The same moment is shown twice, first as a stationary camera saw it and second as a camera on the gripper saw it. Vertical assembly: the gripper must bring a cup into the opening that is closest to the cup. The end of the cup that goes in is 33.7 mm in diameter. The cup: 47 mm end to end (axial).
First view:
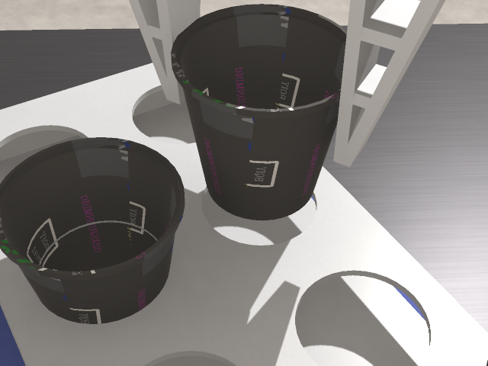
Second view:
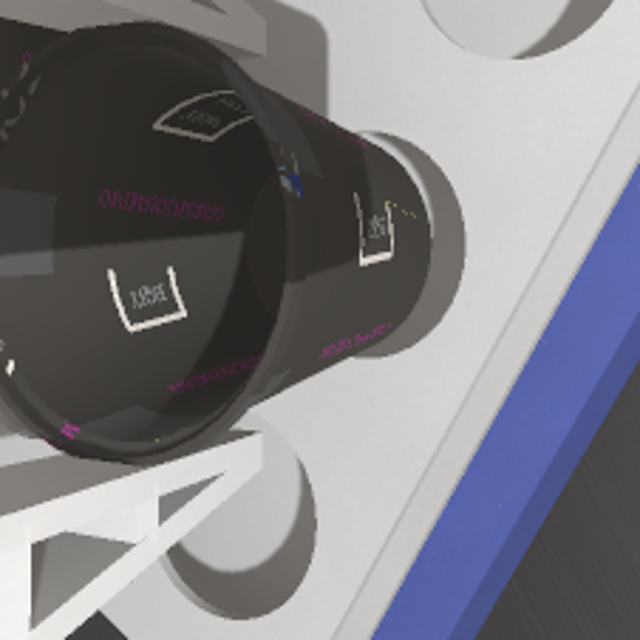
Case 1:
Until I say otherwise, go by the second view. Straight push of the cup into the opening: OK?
Yes. It's lined up and straight, so slide it straight in.
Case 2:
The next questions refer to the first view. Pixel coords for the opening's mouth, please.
(259, 201)
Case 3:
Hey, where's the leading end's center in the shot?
(260, 180)
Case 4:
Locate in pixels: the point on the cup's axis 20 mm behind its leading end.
(262, 131)
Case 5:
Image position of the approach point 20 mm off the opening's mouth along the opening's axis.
(261, 155)
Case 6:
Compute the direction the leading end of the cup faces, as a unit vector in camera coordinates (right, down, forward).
[-0.02, 0.71, 0.70]
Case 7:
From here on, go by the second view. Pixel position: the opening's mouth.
(362, 244)
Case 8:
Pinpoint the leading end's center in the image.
(334, 244)
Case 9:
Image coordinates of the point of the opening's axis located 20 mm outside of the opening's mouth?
(292, 244)
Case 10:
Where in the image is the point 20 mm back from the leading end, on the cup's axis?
(255, 244)
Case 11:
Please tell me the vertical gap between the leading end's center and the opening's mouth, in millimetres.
9.1 mm
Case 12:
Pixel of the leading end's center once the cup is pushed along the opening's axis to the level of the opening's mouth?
(363, 244)
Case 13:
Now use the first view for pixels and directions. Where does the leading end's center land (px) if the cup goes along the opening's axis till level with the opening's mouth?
(259, 201)
